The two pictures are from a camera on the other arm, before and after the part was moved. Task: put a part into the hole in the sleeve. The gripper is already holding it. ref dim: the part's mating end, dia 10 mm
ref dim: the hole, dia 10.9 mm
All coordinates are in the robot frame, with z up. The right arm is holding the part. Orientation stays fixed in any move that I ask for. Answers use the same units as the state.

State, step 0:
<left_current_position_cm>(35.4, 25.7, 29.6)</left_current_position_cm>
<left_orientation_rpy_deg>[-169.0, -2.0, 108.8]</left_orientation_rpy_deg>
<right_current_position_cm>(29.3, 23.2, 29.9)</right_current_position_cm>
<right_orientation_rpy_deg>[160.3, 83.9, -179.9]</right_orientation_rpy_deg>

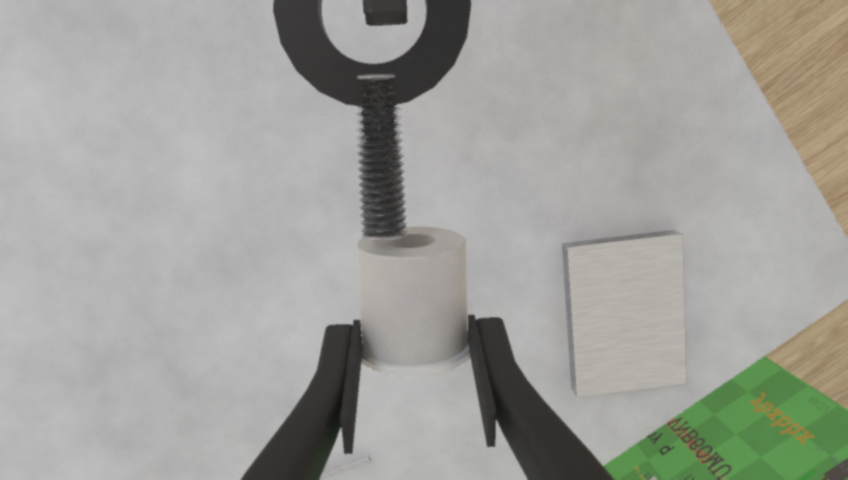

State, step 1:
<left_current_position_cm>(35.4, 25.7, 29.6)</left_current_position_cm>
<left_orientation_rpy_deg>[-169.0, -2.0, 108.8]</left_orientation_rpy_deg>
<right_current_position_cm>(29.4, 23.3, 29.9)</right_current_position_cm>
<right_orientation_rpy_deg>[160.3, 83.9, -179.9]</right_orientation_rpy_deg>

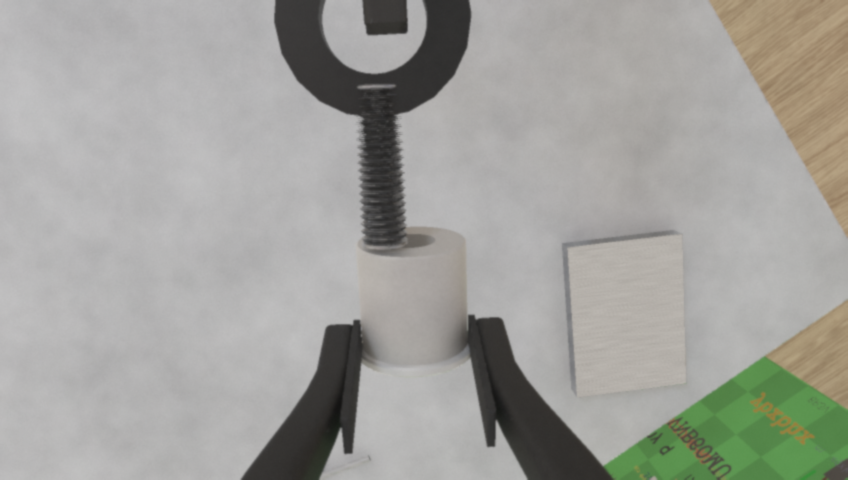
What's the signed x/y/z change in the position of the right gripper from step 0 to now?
(0.1, 0.1, 0.0)
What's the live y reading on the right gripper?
23.3 cm
